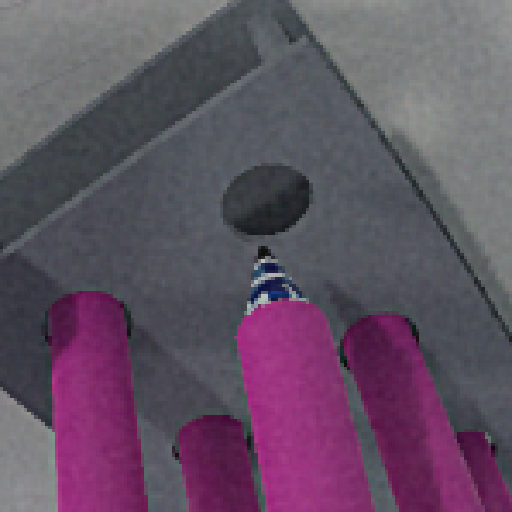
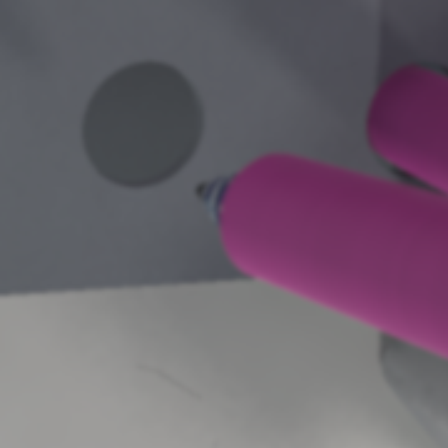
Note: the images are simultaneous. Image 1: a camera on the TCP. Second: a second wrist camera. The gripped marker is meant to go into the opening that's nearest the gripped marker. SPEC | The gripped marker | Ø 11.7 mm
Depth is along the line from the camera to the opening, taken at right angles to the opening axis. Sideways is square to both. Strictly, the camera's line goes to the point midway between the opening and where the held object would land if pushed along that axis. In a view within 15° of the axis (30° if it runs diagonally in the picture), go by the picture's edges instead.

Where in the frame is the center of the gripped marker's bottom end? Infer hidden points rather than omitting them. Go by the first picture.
(262, 248)
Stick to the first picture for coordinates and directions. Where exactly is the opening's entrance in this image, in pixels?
(268, 205)
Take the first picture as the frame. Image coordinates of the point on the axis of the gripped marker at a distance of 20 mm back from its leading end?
(288, 360)
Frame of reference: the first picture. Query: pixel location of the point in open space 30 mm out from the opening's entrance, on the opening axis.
(313, 334)
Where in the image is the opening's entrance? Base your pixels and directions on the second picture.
(144, 124)
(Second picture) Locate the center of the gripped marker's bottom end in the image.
(200, 189)
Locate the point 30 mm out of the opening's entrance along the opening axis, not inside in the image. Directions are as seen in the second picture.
(249, 201)
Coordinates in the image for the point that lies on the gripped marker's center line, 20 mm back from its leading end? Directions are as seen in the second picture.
(299, 223)
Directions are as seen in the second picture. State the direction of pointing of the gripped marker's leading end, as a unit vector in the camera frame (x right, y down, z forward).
[-0.54, 0.04, 0.84]
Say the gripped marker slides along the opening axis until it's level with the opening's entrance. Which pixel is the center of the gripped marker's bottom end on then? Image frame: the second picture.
(156, 156)
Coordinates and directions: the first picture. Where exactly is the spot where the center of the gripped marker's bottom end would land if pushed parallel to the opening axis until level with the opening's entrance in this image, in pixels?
(245, 195)
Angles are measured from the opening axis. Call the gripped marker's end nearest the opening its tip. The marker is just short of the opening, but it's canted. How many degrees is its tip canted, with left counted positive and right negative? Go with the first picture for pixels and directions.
-3°
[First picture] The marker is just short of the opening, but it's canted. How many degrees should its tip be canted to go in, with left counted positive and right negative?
+3°
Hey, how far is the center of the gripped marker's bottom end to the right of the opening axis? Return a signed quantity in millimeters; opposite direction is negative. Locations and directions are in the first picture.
-2.7
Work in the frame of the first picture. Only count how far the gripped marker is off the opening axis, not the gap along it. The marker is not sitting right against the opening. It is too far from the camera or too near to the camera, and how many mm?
Too near to the camera, by 2.8 mm.
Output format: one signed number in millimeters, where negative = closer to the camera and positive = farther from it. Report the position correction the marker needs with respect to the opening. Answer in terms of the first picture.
2.8
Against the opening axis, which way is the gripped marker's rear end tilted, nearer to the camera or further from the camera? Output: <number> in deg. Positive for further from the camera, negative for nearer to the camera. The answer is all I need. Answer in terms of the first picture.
8
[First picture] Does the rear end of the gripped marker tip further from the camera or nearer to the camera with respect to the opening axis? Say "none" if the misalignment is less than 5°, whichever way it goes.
further
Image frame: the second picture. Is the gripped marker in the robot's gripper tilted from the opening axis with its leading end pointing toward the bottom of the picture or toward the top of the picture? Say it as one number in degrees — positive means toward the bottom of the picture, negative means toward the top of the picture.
6
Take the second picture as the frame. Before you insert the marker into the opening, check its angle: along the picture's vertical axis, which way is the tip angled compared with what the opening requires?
Down
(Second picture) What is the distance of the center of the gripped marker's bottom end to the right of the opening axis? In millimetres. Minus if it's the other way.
1.4
